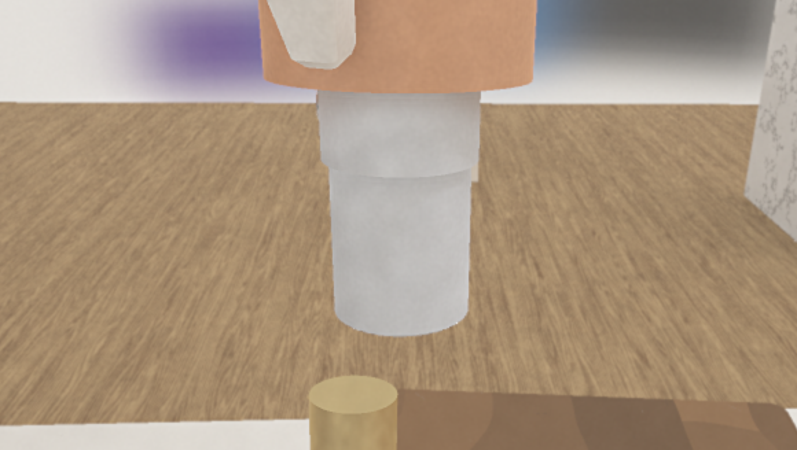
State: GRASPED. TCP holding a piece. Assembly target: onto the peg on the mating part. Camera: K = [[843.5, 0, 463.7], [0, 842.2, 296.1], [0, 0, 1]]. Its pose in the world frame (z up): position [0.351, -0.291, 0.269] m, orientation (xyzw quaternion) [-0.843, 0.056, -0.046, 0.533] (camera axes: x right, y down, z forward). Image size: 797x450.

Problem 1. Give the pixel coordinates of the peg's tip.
(353, 393)

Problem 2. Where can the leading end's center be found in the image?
(401, 308)

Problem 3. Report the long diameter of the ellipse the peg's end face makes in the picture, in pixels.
88 px

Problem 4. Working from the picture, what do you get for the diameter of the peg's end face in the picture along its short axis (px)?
38 px

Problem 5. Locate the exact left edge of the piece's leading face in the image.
(334, 309)

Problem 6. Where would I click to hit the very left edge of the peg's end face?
(308, 393)

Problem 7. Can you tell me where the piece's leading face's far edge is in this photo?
(400, 283)

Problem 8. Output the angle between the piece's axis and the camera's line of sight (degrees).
66.1°

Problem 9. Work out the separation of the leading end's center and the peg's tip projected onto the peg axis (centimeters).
1.48 cm

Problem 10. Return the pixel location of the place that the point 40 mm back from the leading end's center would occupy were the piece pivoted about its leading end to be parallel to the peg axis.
(407, 19)

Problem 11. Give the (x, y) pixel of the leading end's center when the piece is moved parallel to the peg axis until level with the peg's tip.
(400, 400)

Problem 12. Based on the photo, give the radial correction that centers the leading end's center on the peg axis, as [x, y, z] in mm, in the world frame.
[-6.9, 2.8, 0.0]

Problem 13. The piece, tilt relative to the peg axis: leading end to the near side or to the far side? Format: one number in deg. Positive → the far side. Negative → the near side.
3.9

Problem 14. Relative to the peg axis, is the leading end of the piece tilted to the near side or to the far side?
far side

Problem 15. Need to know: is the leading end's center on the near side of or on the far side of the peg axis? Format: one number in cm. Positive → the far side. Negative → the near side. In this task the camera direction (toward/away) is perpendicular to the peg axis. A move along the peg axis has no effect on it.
-0.25

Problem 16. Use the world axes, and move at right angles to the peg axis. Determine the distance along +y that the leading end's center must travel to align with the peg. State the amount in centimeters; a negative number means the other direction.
0.28

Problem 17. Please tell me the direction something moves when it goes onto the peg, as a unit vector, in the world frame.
[-0.04, -0.11, -0.99]
